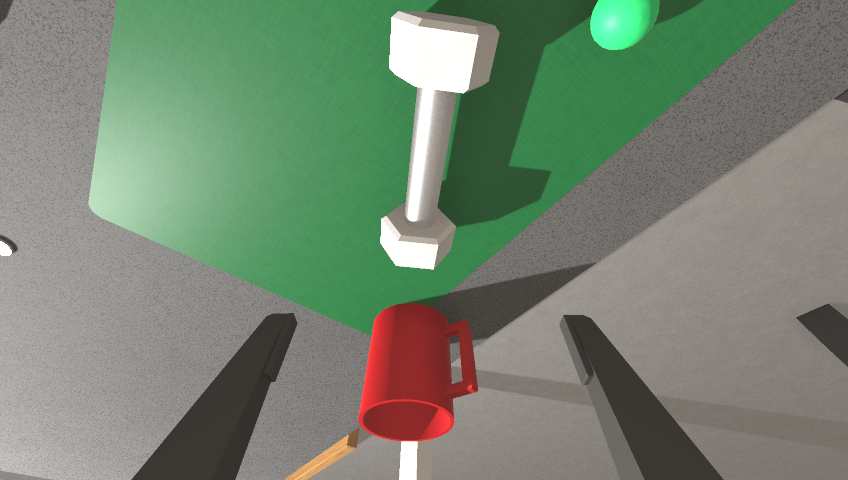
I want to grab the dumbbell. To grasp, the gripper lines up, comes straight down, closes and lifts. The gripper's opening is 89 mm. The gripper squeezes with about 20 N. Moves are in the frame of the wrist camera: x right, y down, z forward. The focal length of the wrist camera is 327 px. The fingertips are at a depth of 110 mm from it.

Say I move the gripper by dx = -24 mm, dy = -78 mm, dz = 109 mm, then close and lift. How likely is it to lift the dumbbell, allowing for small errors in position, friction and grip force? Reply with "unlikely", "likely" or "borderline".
borderline
